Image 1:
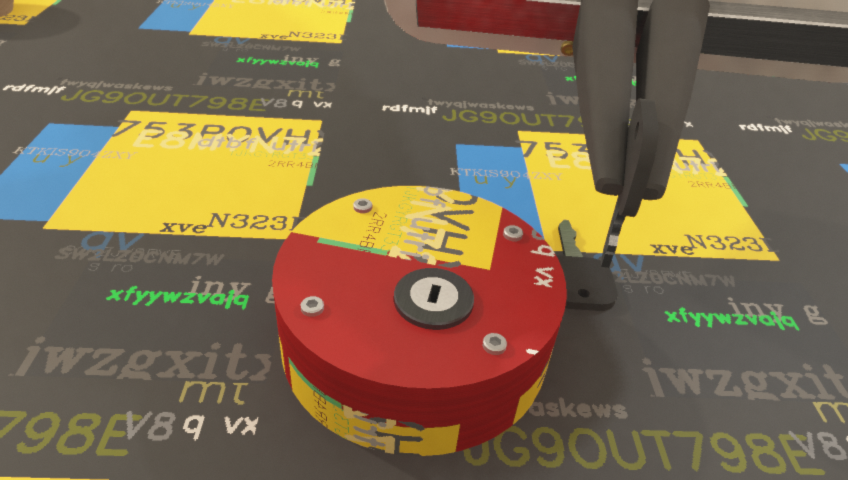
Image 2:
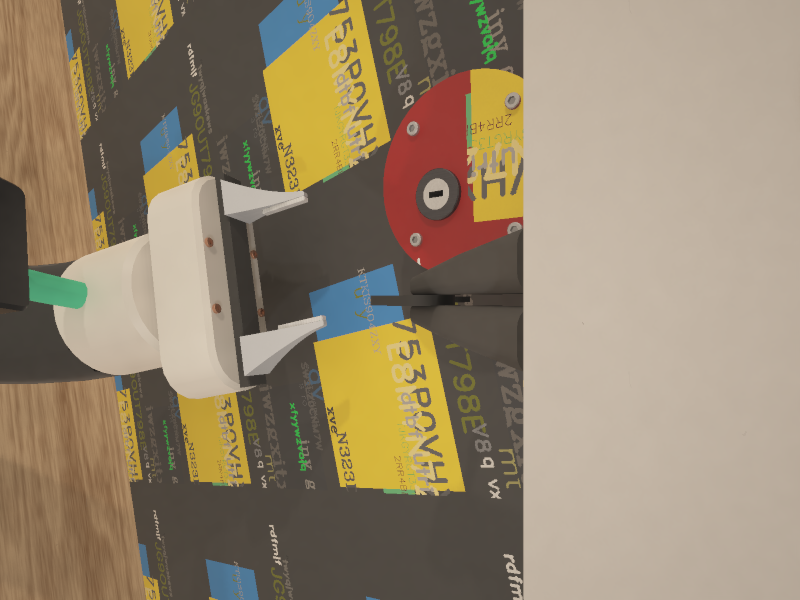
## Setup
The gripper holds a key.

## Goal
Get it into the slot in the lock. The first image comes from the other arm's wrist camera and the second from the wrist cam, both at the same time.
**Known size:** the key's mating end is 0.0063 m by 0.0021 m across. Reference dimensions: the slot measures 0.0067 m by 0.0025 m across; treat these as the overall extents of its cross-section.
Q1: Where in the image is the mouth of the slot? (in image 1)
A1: (434, 293)
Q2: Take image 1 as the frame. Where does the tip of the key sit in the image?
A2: (605, 264)
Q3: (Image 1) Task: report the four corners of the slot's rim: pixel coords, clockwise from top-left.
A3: (432, 284), (441, 286), (436, 303), (426, 301)
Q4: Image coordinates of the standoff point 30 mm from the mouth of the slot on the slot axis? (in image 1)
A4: (444, 198)
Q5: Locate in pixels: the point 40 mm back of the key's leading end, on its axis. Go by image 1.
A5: (644, 130)
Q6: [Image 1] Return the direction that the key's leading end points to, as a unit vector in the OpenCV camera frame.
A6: [-0.02, 0.76, 0.65]
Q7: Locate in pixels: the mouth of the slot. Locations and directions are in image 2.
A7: (436, 194)
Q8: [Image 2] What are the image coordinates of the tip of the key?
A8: (466, 299)
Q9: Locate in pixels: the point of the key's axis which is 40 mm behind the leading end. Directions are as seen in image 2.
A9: (399, 300)
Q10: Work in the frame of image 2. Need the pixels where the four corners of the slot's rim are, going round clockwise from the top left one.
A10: (429, 192), (443, 189), (443, 196), (429, 198)
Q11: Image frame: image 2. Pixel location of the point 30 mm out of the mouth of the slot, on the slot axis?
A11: (389, 182)
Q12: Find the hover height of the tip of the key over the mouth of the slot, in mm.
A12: 6.4 mm
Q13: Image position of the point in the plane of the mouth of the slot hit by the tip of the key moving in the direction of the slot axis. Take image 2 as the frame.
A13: (474, 298)
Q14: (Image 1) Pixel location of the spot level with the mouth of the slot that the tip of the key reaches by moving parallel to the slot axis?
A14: (599, 282)
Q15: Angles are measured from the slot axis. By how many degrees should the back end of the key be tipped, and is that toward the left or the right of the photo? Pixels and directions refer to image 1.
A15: 2°, toward the right.
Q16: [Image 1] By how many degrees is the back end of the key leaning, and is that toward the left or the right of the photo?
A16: 2°, toward the left.
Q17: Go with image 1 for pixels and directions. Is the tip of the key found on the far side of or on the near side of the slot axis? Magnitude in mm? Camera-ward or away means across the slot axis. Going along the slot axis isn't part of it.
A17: far side, 18.6 mm
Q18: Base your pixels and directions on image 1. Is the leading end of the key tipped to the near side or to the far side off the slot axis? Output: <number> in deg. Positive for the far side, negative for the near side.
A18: +1
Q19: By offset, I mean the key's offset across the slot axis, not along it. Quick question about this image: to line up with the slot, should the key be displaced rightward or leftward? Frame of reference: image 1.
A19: It should be displaced leftward.
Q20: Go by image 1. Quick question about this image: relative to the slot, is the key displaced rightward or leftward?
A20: It's displaced rightward.
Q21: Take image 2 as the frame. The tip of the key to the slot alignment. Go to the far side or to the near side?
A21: far side
